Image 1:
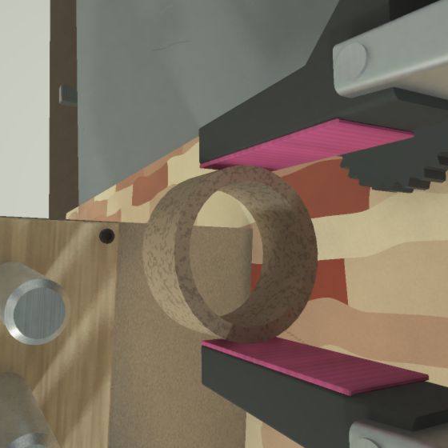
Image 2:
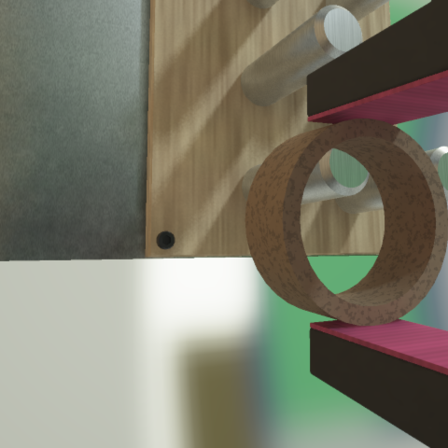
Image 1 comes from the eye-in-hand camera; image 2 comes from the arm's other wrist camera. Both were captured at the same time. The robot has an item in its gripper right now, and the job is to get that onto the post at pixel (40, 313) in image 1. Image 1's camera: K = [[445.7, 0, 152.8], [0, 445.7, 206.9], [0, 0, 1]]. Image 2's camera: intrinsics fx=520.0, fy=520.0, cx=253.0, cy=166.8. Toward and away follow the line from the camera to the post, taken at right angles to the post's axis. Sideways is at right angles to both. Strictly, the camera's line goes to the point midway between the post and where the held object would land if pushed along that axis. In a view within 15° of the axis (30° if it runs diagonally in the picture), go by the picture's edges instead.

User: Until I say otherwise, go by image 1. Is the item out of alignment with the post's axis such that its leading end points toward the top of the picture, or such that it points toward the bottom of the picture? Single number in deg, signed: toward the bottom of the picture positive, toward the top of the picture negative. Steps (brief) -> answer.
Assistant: Leading end at (212, 252)
10 mm back along its center line: (239, 252)
If it were straight, that would be at (239, 256)
The difference has a component of 3.3 px toward the top of the picture
At about 4.88 px/mm, that's 3.3 / 4.88 = 0.7 mm
Its tail end leans asin(0.7 / 10) = 4° that way, so its leading end points toward the bottom of the picture
Answer: +4
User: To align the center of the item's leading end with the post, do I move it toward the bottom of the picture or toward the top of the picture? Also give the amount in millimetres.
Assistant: 27.6 mm down
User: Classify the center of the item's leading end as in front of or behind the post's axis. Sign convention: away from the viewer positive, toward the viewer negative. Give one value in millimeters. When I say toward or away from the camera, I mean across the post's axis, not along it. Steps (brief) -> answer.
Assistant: Image 1: leading end at (212, 252), post at (40, 313)
Image 2: leading end at (326, 220), post at (349, 164)
Let g be the gap along the axis, d the offset away from image 1's camera, and s the offset downward in image 1
s ≈ -27.6 mm
In image 1 it looks 18.0 mm out along the axis: 0.28 g + 0.88 d + 0.39 s = 18.0
In image 2 it looks -7.1 mm out along the axis: 0.61 g - 0.64 d + 0.46 s = -7.1
Solving: g = 32.6 mm, d = 22.3 mm
Answer: +22.3
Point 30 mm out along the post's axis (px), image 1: (70, 342)
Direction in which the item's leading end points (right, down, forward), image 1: [-0.43, 0.09, 0.90]
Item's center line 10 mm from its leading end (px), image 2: (358, 220)
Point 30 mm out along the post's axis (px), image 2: (428, 142)
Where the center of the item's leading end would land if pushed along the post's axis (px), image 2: (251, 229)
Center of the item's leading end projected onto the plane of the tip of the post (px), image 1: (150, 244)
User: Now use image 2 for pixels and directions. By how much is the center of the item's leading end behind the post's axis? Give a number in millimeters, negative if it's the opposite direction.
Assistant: -33.8
